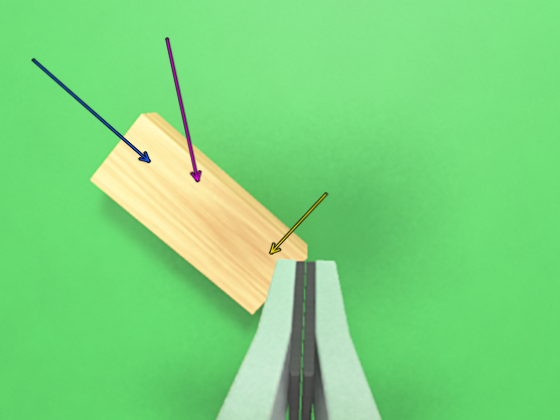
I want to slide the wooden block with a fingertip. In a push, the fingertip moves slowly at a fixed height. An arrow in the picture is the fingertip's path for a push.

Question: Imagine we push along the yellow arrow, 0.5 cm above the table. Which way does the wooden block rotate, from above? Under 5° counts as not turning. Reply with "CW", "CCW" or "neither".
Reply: CW
